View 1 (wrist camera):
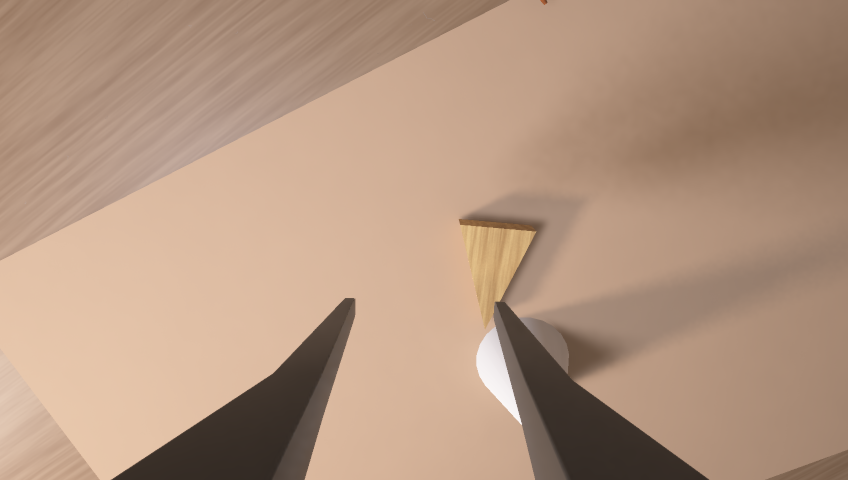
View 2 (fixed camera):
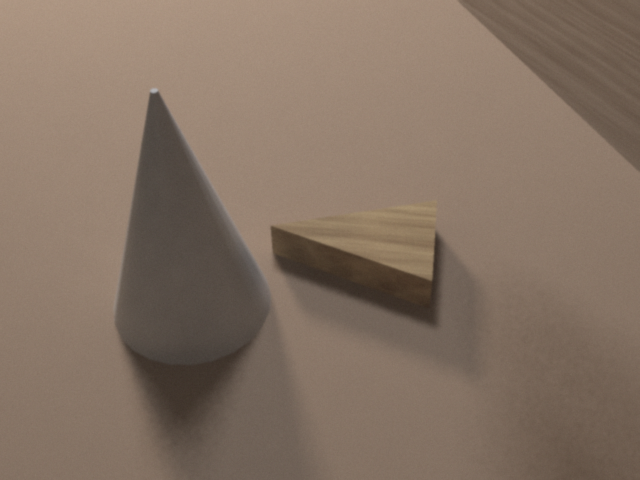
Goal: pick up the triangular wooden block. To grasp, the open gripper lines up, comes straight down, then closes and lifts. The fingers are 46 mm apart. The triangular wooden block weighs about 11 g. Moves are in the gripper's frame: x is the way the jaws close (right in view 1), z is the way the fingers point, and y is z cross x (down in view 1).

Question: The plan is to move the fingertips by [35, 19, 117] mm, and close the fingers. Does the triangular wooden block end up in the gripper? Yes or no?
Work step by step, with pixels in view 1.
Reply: Open fingertips: [447, 258] and [529, 260]
Their height above the table: 6 mm
Way in: clear.
The fingers overlap it by 8 mm from their tips.
Width at the pads: 28 mm
Once gripped, the pads press on it about 20° from head-on.
Weight: about 11 g
Center of mass: [492, 259], 1 mm horizontally from the middle of where it's gripped
The pads can hold that.
Answer: Yes
